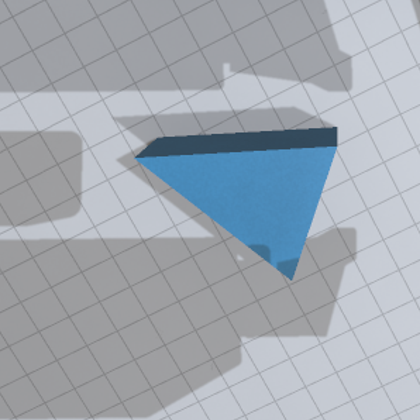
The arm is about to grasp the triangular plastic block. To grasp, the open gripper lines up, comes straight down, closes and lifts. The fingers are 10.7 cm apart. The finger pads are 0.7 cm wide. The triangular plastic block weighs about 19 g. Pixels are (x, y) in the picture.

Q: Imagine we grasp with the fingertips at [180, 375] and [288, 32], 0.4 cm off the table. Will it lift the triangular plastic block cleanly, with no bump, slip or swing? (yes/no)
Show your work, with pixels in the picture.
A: Way in: clear.
The fingers overlap it by 2.0 cm from their tips.
Width at the pads: 2.2 cm
Once gripped, the pads press on it about 20° from head-on.
Weight: about 19 g
Center of mass: [259, 182], 0.5 cm horizontally from the middle of where it's gripped
The pads can hold that.
Answer: yes
